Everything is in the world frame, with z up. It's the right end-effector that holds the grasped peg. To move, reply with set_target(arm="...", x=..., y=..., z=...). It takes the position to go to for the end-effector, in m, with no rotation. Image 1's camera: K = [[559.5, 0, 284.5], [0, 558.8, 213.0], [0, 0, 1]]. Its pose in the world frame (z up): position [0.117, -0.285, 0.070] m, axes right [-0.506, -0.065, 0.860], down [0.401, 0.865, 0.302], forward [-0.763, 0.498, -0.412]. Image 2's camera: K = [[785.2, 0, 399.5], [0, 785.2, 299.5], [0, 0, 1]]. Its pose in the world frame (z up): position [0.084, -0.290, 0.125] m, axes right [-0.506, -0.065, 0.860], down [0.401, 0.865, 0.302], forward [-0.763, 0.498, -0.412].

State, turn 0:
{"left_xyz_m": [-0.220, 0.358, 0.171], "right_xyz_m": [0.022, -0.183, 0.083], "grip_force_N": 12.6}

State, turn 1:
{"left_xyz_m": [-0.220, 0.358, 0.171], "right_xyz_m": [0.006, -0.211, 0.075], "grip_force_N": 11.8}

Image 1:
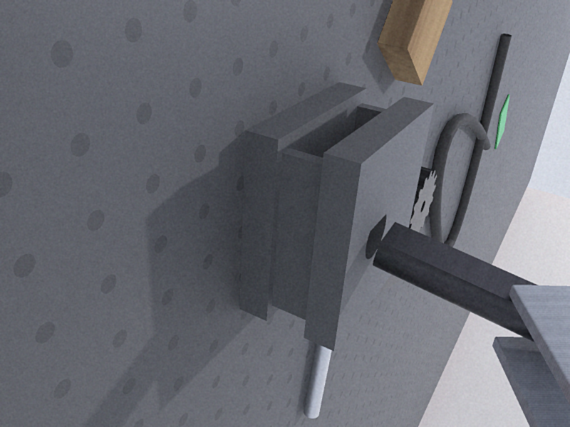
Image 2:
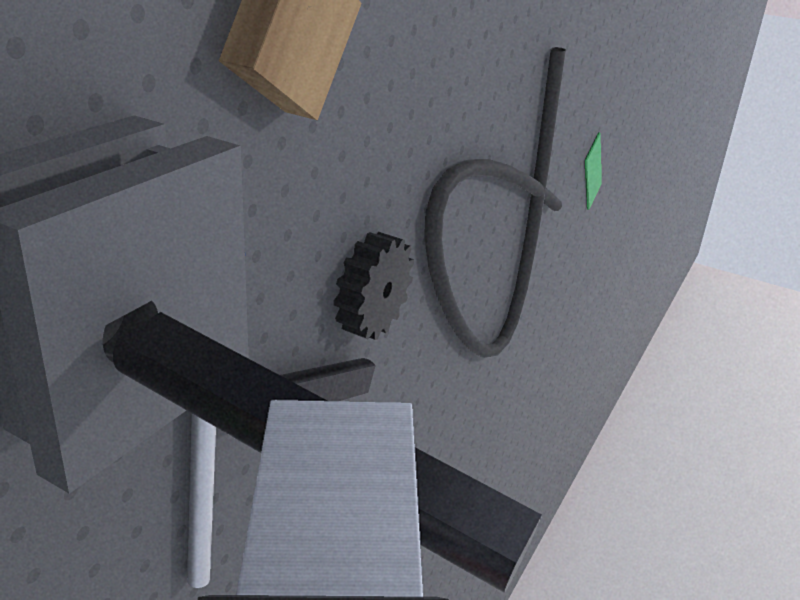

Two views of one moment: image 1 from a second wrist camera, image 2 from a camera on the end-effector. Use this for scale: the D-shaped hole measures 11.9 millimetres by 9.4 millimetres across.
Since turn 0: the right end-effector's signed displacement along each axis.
[-0.016, -0.028, -0.008]

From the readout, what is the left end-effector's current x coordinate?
-0.220 m
